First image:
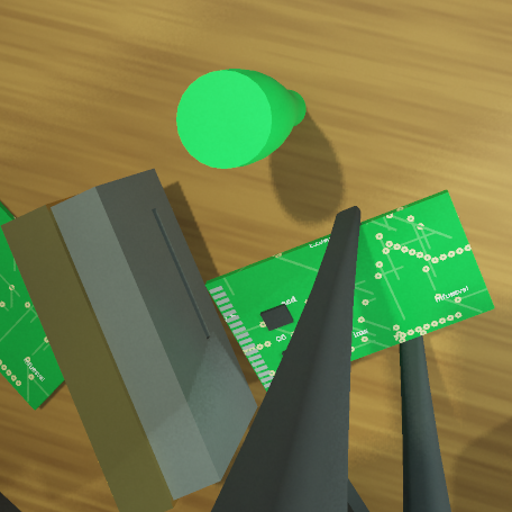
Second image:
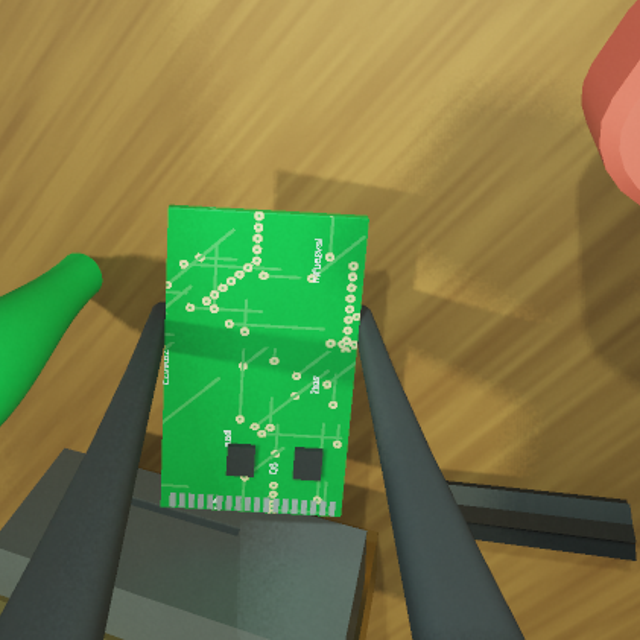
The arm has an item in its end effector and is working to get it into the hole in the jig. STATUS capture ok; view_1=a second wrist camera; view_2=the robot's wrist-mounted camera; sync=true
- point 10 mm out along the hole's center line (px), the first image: [212, 258]
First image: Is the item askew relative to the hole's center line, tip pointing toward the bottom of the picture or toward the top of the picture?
up
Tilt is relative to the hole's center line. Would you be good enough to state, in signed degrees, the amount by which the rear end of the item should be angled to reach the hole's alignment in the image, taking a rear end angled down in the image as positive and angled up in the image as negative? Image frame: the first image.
-3°
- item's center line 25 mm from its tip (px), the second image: [256, 409]
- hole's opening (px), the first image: [181, 272]
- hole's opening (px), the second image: [158, 508]
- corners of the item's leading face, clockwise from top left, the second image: [161, 501], [339, 511], [340, 517], [160, 507]
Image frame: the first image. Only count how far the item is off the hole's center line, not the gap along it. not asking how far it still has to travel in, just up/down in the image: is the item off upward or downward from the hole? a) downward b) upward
a
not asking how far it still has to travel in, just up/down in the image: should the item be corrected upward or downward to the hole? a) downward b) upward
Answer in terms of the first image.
b
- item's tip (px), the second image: [250, 509]
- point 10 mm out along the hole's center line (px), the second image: [156, 471]
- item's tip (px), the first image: [237, 338]
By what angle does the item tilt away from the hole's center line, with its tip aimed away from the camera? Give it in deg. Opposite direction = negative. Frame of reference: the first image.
-1
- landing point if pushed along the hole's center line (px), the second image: [250, 539]
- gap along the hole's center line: 7.8 mm
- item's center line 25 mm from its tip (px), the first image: [320, 307]
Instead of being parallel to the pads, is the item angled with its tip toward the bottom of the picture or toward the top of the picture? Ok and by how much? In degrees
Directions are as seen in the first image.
up, 3°
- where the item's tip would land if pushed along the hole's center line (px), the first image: [212, 349]
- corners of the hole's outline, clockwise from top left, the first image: [151, 209], [155, 208], [210, 335], [207, 339]
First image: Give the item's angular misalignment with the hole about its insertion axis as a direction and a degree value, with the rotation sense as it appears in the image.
anticlockwise 17 deg
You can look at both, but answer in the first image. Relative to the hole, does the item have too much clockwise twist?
No.
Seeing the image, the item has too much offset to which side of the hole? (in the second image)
The right
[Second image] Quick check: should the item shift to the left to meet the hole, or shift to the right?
It should shift to the left.
